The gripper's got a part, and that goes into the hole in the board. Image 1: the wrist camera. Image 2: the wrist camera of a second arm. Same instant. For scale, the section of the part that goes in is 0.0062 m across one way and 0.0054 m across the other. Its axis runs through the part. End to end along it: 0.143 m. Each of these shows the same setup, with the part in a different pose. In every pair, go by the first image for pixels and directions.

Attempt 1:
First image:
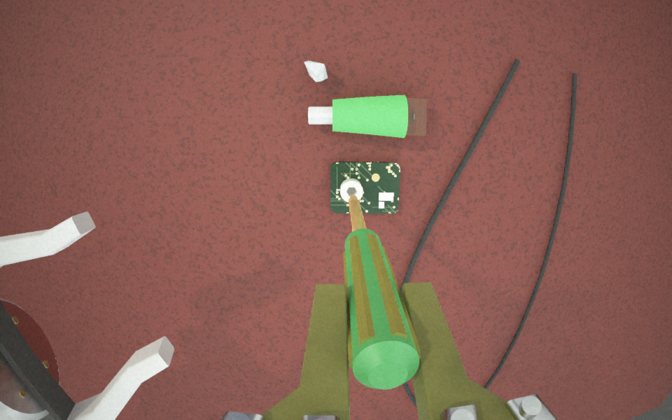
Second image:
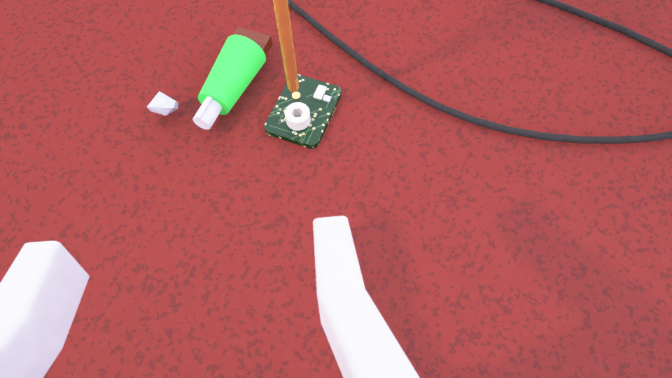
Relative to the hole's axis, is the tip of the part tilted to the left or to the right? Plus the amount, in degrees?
0.0°
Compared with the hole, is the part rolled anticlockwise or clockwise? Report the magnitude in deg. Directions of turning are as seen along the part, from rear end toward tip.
0.0°
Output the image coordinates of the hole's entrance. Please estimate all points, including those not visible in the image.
x=351, y=191

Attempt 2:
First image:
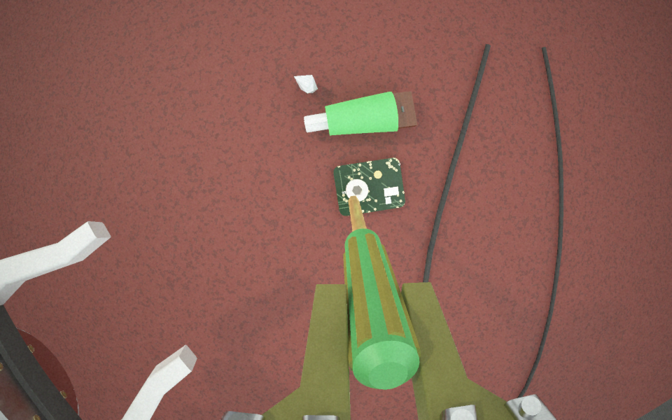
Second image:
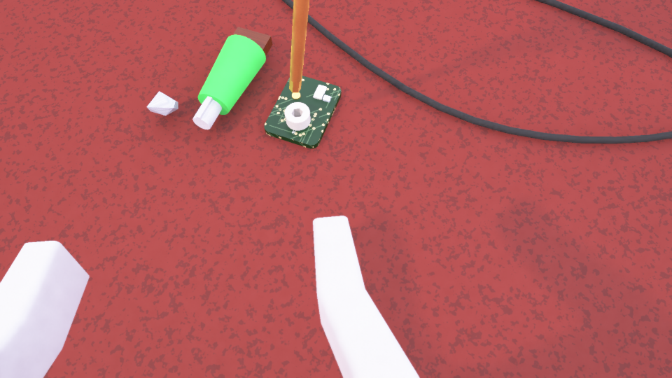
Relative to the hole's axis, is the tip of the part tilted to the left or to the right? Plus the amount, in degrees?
0.1° right
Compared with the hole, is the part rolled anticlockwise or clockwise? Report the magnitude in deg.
3.6° clockwise
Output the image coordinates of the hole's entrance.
x=357, y=190
